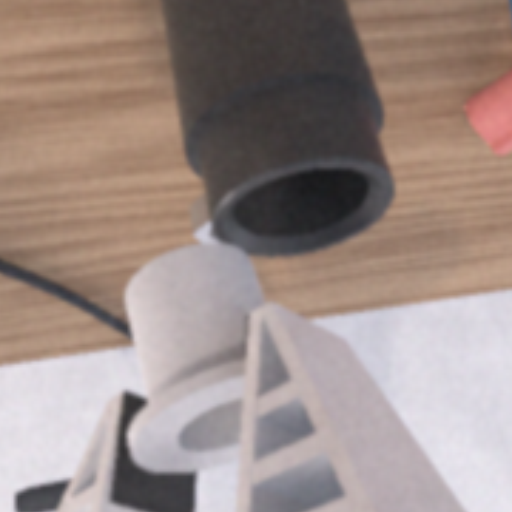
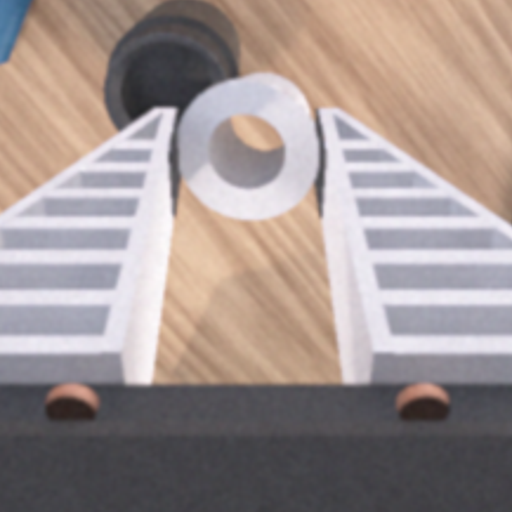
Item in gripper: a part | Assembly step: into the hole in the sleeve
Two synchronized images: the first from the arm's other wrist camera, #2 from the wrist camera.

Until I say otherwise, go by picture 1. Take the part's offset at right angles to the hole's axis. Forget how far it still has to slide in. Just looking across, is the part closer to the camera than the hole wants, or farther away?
farther away
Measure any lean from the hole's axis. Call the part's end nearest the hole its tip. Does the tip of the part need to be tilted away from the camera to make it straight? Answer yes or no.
no
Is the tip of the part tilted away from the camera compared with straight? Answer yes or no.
yes
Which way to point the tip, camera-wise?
Toward the camera.
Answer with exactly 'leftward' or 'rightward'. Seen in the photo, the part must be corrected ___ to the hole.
rightward
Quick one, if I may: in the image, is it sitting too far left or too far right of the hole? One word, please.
left
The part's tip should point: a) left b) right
b
